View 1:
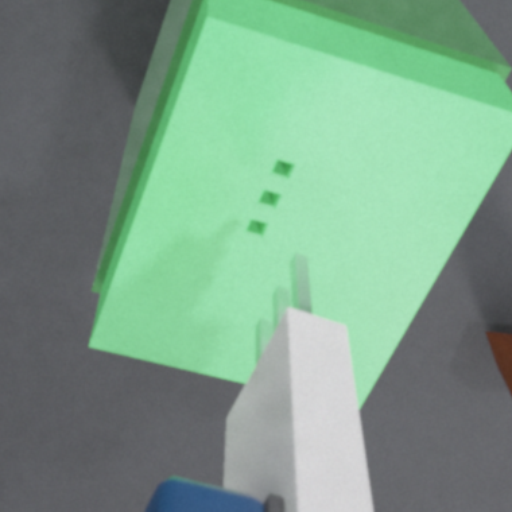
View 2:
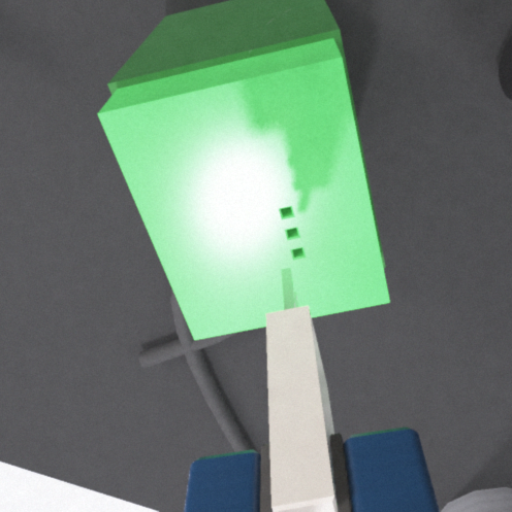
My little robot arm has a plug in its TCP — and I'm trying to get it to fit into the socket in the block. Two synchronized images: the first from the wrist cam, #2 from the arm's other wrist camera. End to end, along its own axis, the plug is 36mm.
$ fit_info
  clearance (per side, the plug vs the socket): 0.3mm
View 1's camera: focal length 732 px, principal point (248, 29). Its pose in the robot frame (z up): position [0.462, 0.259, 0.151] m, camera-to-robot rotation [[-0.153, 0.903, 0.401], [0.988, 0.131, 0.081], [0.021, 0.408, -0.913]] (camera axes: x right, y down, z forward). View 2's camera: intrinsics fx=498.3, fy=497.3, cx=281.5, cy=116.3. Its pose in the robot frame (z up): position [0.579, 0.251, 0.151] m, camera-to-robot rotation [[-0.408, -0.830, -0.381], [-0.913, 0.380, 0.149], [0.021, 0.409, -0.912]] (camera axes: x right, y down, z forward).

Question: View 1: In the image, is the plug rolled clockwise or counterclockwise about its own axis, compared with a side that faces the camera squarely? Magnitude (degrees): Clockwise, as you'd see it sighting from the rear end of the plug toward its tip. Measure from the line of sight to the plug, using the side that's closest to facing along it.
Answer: Clockwise, 24 deg

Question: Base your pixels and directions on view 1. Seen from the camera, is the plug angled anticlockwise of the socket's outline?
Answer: No

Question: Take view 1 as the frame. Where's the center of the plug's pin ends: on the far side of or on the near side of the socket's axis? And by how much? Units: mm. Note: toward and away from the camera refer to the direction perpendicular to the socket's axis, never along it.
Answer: Far side, 0.4 mm

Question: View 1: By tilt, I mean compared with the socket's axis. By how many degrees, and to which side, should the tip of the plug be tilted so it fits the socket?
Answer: 2° to the left

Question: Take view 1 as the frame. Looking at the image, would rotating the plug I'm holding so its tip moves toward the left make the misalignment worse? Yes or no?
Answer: No

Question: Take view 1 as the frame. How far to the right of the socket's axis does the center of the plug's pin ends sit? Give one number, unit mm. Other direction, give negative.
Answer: 0.6
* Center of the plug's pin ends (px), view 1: (280, 292)
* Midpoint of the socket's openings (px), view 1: (268, 199)
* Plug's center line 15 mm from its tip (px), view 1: (285, 407)
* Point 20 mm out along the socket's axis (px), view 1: (277, 313)
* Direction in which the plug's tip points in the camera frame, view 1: [0.01, -0.40, 0.92]
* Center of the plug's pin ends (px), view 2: (292, 295)
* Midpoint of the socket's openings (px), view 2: (292, 233)
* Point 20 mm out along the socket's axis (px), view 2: (297, 311)
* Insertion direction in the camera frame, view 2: [-0.02, -0.41, 0.91]
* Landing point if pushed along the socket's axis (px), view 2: (289, 233)
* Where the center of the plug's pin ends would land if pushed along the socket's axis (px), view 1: (273, 201)
